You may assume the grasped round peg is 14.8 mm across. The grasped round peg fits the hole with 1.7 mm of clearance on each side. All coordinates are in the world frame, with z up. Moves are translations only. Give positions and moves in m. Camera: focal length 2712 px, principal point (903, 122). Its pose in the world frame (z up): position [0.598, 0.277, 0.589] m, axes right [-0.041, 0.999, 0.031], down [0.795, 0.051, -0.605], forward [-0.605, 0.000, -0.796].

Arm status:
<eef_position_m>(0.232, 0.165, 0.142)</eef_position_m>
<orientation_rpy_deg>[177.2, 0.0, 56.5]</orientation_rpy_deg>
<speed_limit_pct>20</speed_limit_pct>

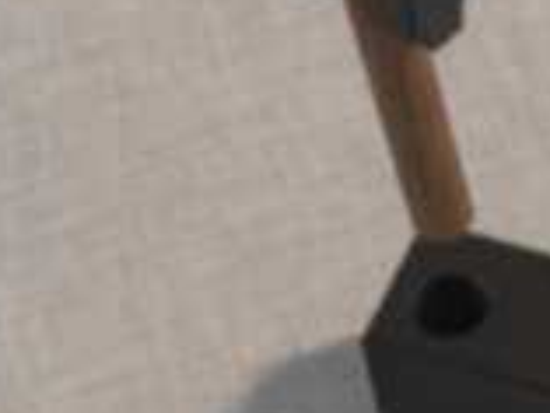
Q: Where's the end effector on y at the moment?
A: 0.165 m

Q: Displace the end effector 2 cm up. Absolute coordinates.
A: (0.232, 0.165, 0.162)
